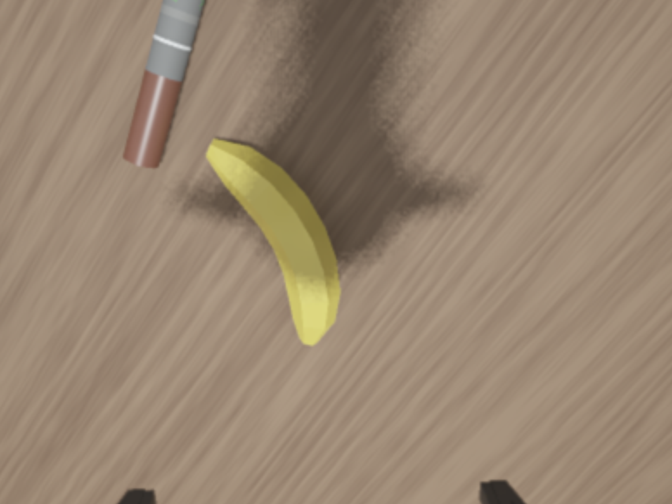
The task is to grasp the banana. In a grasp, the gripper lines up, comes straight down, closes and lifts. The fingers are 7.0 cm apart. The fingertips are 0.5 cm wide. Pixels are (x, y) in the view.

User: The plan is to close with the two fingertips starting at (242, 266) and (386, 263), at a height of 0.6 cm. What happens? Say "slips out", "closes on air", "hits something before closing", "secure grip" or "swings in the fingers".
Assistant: secure grip
